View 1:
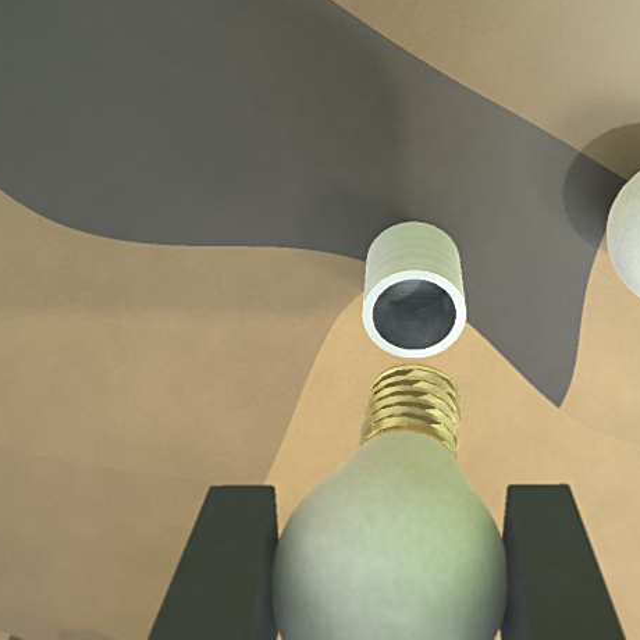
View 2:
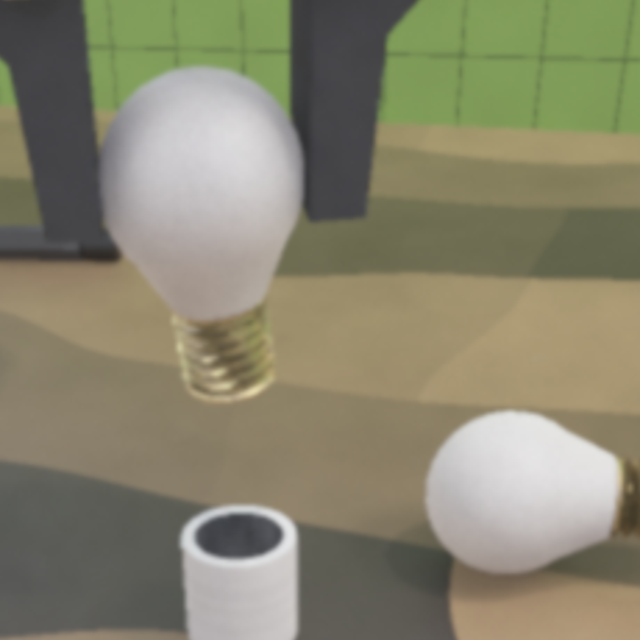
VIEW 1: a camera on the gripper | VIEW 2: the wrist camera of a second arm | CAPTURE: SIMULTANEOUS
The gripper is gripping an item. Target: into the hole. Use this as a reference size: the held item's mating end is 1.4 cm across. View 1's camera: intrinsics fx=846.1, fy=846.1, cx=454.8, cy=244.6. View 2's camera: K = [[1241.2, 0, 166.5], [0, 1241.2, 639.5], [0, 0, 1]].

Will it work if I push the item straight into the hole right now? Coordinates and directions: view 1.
Not yet. Swing the item's tail end 6.3° right and 5.2° toward the camera, pivoting on its leading end. Shift the item 2 mm away from the camera. Then guide it straight in.
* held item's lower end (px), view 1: [415, 396]
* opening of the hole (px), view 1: [414, 315]
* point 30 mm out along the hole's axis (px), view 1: [416, 426]
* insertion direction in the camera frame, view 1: [-0.05, -0.47, 0.88]
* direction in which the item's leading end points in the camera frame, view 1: [0.06, -0.54, 0.84]
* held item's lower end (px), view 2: [230, 380]
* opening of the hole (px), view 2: [238, 535]
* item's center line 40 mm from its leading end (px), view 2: [189, 110]
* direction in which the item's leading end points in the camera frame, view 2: [0.17, 0.73, 0.66]
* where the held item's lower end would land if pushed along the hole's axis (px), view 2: [236, 527]
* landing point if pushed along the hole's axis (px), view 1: [413, 304]
